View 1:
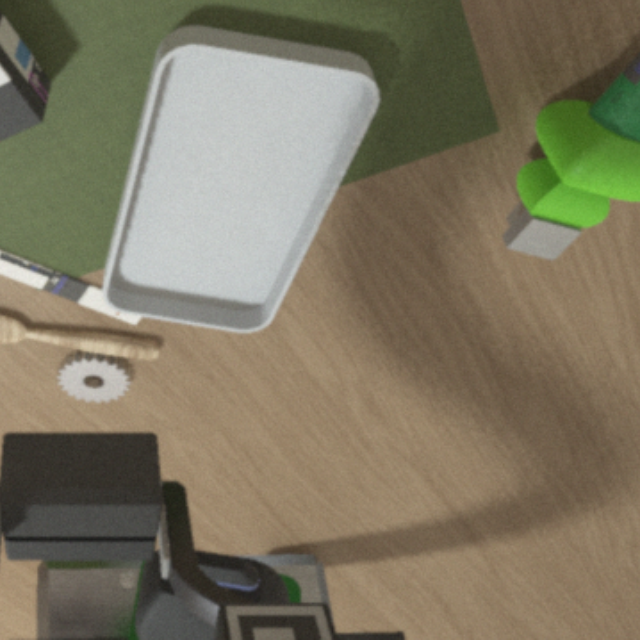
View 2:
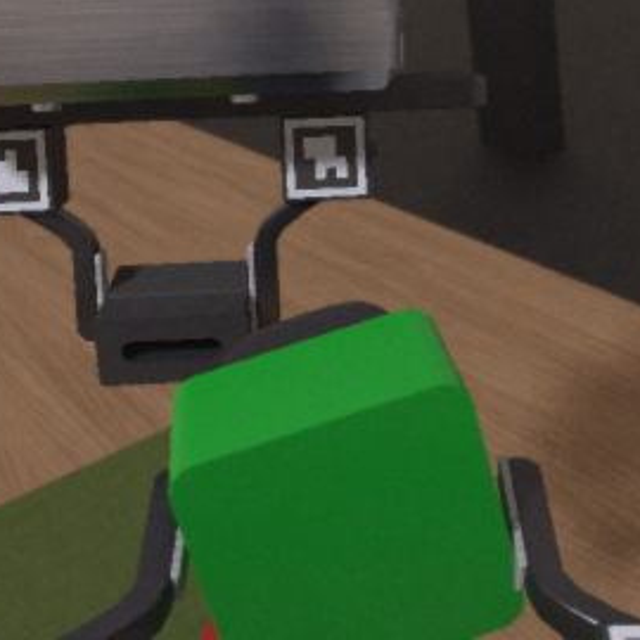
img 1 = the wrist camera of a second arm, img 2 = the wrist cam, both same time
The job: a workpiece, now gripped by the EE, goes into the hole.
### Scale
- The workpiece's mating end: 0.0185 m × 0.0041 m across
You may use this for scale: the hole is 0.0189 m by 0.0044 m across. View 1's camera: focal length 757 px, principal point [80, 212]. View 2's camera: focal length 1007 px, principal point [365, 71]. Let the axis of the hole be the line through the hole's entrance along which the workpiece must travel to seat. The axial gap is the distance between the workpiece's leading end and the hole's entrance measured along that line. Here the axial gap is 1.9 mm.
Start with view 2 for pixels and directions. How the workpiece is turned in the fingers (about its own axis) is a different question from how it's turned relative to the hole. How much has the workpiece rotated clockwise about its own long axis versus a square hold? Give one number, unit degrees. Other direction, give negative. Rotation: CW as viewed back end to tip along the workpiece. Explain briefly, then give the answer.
Across its tip, its midline runs from [270, 331] to [338, 310]
Square in the fingers, that would run from [268, 323] to [339, 317]
So it's rolled about 14° counterclockwise
Final answer: -14
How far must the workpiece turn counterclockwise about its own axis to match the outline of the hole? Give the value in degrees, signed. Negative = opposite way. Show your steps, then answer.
Across its tip, its midline runs from [270, 331] to [338, 310]
Matched to the hole, that would run from [269, 324] to [339, 316]
So it's rolled about 13° counterclockwise
Final answer: -13
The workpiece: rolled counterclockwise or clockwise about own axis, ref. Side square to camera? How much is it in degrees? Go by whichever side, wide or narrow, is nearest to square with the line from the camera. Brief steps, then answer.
Across its tip, its midline runs from [270, 331] to [338, 310]
Square to the camera, that would run from [269, 329] to [338, 312]
So it's rolled about 4° counterclockwise
Final answer: 4° counterclockwise
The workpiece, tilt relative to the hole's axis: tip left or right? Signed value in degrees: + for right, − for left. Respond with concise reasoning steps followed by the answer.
Tip at [304, 320]
50 mm back along its center line: [341, 490]
If it were straight, that would be at [296, 507]
The difference has a component of 41.4 px right
At about 7.25 px/mm, that's 41.4 / 7.25 = 5.7 mm
Its back end leans asin(5.7 / 50) = 7° that way, so its tip points left
Final answer: -7
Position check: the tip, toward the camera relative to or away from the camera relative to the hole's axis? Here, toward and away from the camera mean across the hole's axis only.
toward
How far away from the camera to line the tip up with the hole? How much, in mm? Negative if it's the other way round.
11.0
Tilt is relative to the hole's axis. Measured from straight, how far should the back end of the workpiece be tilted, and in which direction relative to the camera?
4°, away from the camera
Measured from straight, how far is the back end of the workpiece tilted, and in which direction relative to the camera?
4°, toward the camera
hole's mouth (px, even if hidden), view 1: [80, 524]
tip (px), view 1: [210, 559]
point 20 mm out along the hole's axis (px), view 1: [80, 567]
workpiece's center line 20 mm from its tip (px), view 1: [211, 604]
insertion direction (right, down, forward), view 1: [0.00, -0.74, -0.67]
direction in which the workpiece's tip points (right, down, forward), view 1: [-0.13, -0.76, -0.64]
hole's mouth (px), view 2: [172, 350]
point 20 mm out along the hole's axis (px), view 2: [154, 414]
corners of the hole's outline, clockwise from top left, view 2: [121, 342], [221, 337], [222, 358], [123, 363]
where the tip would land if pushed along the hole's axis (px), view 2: [304, 315]
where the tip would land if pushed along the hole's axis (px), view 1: [211, 555]
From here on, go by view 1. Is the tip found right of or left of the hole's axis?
right
